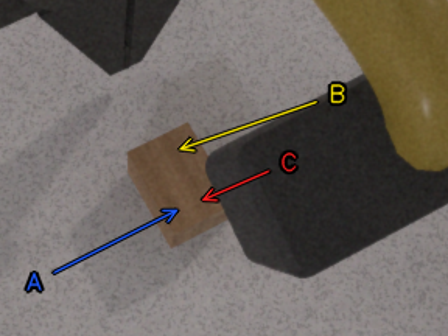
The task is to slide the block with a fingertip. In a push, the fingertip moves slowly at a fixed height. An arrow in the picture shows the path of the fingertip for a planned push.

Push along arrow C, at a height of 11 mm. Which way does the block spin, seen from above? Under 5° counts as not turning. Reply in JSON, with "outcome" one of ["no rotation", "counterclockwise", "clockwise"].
{"outcome": "clockwise"}

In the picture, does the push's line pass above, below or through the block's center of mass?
Below it

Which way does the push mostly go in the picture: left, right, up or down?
left
